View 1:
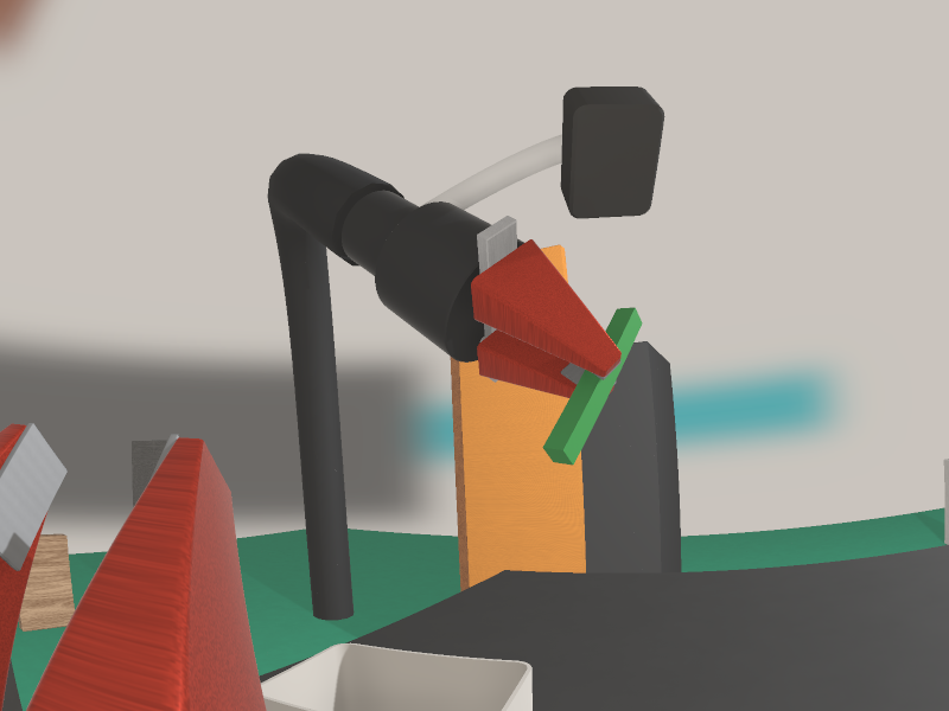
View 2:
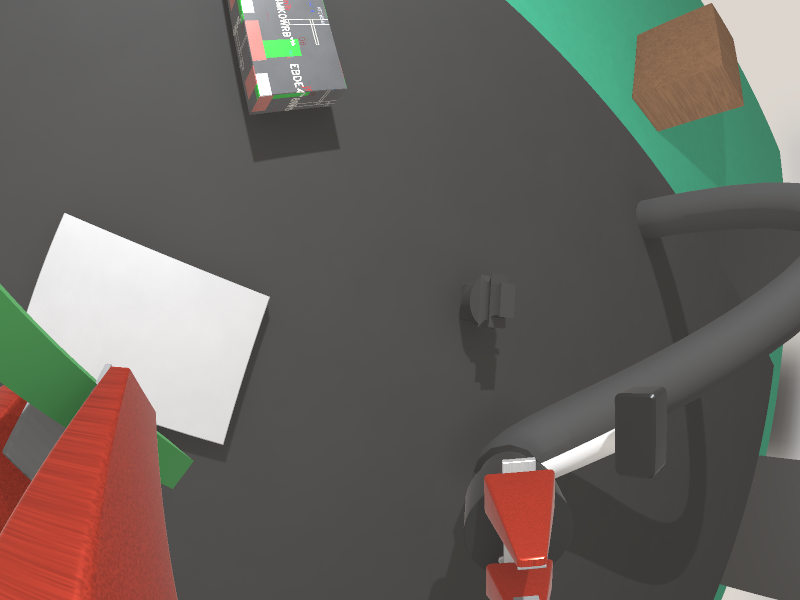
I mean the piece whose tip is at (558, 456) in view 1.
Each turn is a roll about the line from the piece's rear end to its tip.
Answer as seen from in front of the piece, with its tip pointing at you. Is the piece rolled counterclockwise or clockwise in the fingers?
Counterclockwise
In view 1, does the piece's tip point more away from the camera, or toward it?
Toward
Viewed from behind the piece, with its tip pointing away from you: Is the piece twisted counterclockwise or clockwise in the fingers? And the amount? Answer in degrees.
Clockwise, 30.4°
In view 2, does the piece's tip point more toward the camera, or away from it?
Away
